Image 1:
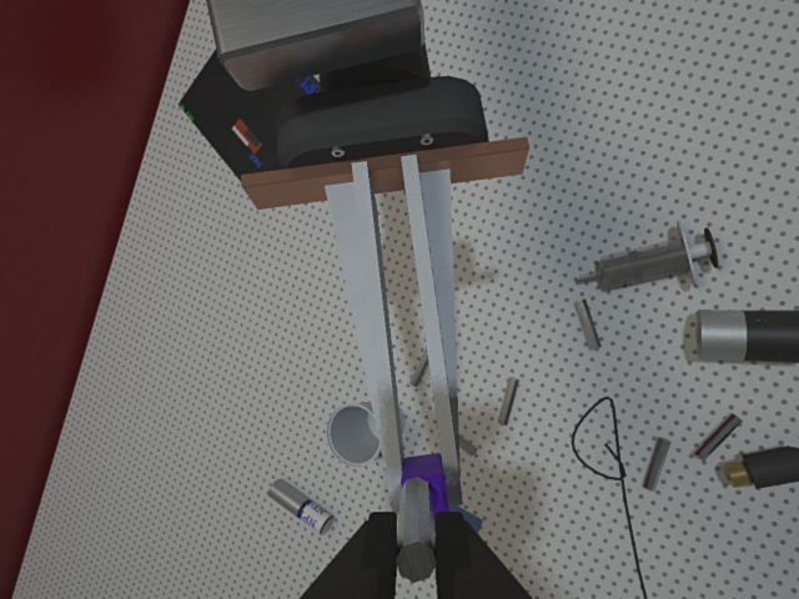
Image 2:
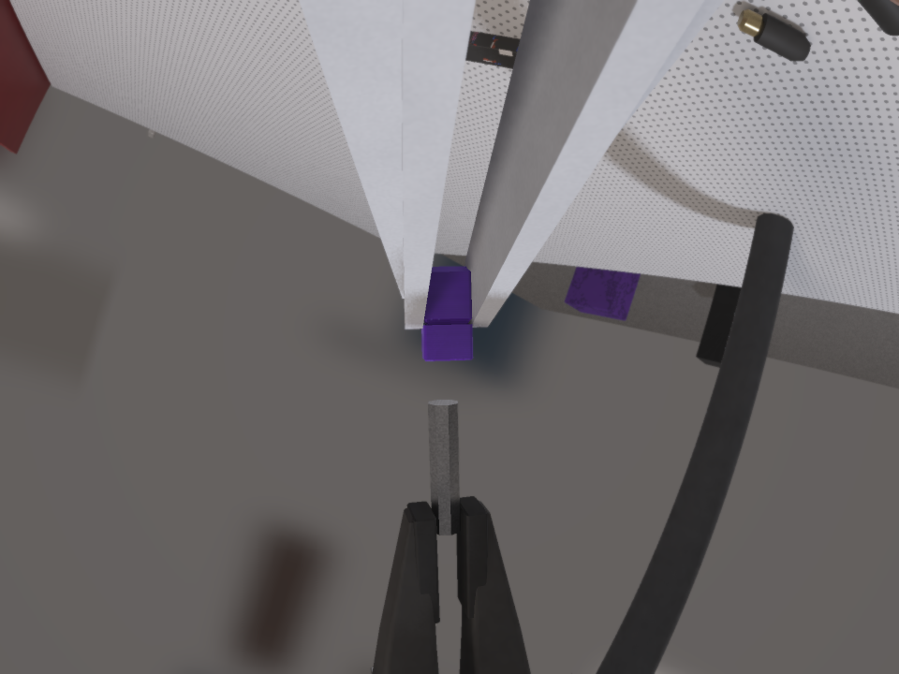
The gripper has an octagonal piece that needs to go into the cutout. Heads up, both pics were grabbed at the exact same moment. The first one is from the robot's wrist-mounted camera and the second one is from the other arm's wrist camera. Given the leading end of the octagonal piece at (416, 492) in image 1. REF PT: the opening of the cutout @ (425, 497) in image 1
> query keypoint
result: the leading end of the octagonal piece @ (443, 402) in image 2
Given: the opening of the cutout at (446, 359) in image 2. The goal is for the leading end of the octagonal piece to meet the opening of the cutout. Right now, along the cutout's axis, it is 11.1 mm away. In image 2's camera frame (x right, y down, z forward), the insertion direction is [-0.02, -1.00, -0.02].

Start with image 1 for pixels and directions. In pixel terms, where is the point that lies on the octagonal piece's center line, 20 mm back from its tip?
(416, 524)
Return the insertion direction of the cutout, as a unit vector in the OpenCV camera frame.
[0.01, 0.05, 1.00]
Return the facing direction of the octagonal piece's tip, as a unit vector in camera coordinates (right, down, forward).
[0.00, 0.00, 1.00]
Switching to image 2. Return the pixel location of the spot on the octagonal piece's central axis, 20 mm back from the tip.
(444, 473)
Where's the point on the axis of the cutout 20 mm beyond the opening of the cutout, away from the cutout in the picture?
(448, 430)
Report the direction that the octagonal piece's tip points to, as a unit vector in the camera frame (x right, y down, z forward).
[-0.02, -1.00, -0.07]
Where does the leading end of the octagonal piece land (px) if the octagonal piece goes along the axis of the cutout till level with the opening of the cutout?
(442, 360)
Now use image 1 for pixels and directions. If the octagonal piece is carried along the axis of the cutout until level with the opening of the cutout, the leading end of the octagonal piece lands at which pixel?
(416, 479)
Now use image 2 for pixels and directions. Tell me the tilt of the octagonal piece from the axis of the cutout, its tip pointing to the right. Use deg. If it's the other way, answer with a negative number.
0
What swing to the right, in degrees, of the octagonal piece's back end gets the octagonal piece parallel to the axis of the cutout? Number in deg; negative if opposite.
0
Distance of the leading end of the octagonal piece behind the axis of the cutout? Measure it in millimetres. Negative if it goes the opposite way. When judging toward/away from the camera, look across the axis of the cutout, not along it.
-6
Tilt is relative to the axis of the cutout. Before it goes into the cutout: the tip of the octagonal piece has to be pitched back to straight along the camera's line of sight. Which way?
Away from the lens
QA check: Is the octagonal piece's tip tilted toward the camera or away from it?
The tip is tilted 3° toward the camera.
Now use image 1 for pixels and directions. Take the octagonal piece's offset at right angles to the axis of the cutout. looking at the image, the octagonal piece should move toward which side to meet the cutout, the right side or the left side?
the right side
